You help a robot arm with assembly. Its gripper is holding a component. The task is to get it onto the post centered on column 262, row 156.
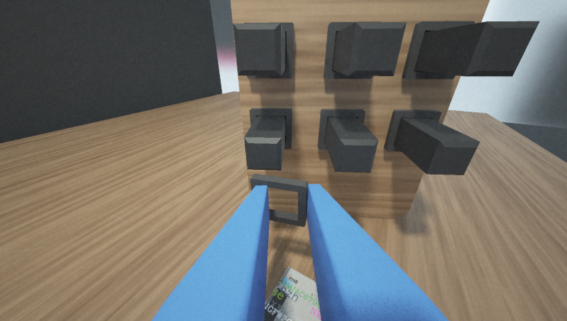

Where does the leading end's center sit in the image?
(281, 197)
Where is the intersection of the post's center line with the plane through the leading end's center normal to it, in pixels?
(261, 162)
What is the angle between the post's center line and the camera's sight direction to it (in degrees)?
28°
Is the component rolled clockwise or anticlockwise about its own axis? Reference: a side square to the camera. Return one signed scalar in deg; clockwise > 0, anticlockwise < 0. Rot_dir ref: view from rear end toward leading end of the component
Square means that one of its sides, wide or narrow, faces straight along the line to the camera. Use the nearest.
-18
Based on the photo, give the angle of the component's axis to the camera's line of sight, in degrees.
47°
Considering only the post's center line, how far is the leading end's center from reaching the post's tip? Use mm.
5.6 mm
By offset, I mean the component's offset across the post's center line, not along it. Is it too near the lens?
No
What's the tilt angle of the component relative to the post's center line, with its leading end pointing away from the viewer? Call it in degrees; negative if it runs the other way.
-8
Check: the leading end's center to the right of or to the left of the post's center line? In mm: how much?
right, 11.8 mm
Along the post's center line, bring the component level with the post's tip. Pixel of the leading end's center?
(281, 190)
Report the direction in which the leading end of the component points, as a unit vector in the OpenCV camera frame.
[0.27, -0.54, 0.80]
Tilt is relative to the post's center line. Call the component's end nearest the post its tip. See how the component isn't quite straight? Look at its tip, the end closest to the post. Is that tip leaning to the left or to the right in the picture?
Right
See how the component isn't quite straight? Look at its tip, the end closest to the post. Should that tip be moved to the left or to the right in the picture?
Left
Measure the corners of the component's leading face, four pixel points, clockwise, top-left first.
(253, 172), (308, 180), (306, 220), (258, 211)
